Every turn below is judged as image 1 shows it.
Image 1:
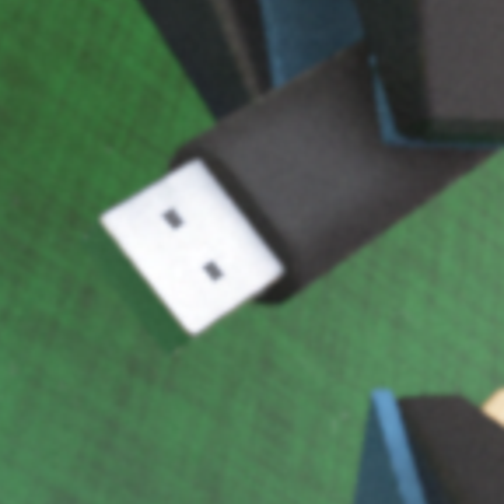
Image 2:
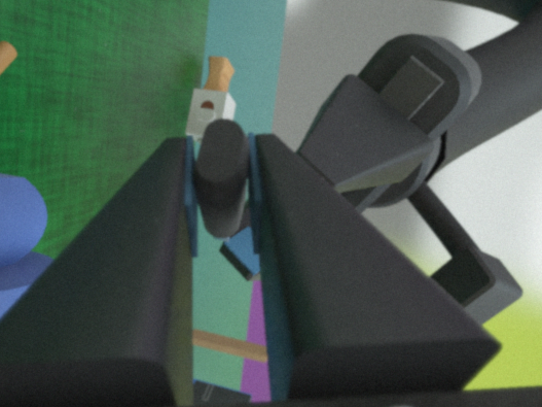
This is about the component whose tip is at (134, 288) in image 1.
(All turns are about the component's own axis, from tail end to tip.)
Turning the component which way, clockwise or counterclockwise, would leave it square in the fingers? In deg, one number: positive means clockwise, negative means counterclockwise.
16
